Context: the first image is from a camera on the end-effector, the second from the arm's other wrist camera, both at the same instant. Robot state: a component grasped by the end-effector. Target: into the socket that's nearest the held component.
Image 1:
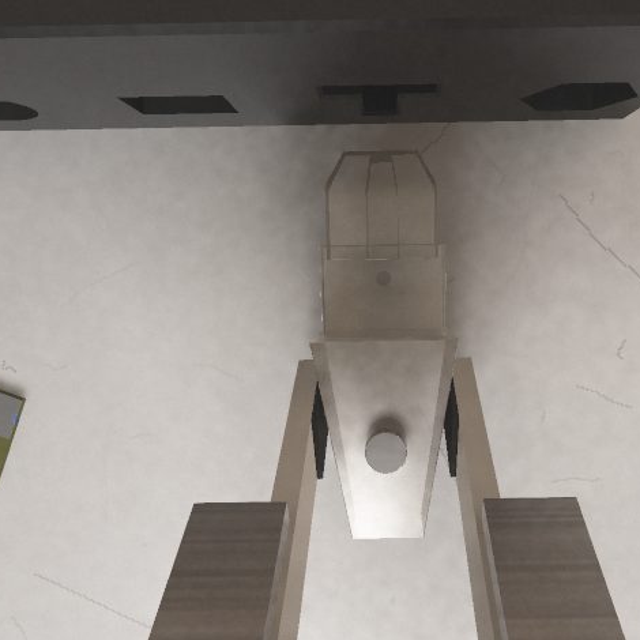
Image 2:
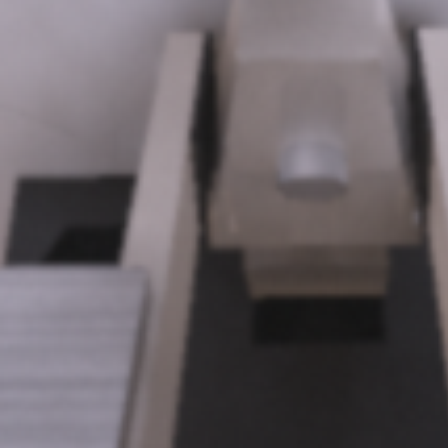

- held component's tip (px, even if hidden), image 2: (317,244)
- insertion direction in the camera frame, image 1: [-0.02, -1.00, -0.09]
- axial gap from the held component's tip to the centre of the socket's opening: 11 mm
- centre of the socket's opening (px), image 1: (379,101)
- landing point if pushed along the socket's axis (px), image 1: (379,105)
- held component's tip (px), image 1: (380,157)
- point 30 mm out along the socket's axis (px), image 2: (316,221)
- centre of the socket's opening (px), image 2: (318,277)
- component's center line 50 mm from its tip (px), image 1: (385,387)
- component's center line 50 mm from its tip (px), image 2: (312,125)
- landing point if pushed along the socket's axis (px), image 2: (318,263)
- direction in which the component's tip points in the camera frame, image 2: [0.02, 0.54, 0.84]

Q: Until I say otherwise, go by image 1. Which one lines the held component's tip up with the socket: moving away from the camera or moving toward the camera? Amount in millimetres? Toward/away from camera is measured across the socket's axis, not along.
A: toward, 3 mm

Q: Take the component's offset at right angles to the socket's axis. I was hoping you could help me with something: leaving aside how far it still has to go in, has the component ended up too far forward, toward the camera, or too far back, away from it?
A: back
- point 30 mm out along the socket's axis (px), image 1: (382,246)
